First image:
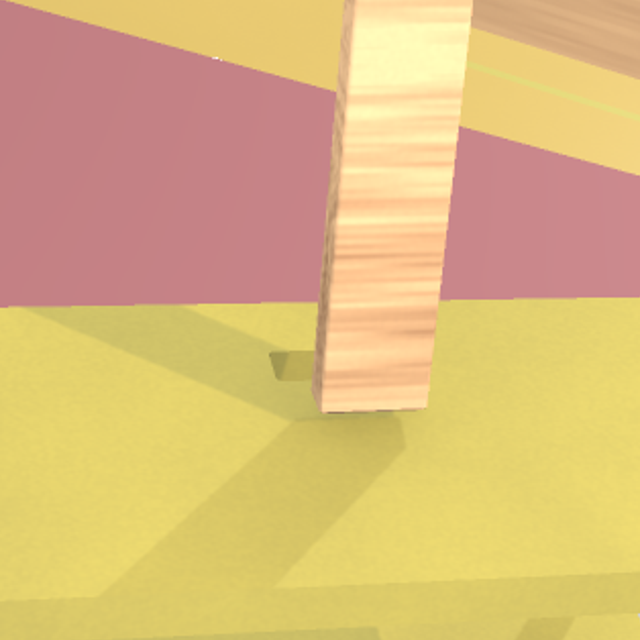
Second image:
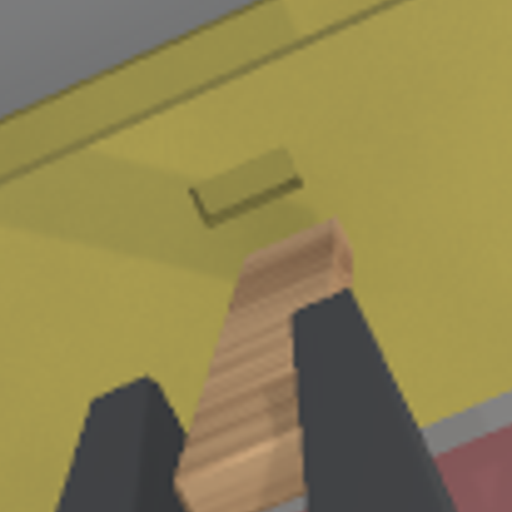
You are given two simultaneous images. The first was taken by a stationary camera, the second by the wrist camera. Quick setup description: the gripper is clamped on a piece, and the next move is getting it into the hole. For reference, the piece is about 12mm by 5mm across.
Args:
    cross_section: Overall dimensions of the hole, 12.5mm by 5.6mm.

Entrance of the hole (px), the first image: (327, 365)
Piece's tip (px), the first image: (368, 402)
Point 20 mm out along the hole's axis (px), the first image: (349, 214)
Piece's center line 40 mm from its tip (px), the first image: (402, 59)
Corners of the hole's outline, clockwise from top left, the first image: (268, 351), (376, 349), (386, 378), (276, 381)
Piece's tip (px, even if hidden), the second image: (299, 254)
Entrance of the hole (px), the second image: (245, 187)
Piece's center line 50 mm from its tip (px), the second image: (277, 369)
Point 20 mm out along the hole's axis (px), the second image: (245, 238)
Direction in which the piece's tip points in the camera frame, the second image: [0.08, -0.19, 0.98]
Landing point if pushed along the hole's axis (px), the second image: (298, 249)
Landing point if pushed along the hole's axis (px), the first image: (366, 416)
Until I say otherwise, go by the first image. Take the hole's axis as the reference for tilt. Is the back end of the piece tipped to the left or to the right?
left
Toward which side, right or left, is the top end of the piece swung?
left
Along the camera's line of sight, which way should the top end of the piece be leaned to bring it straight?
Toward the camera
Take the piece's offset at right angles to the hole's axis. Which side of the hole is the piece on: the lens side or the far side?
the lens side
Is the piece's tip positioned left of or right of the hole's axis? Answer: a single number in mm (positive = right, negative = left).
5
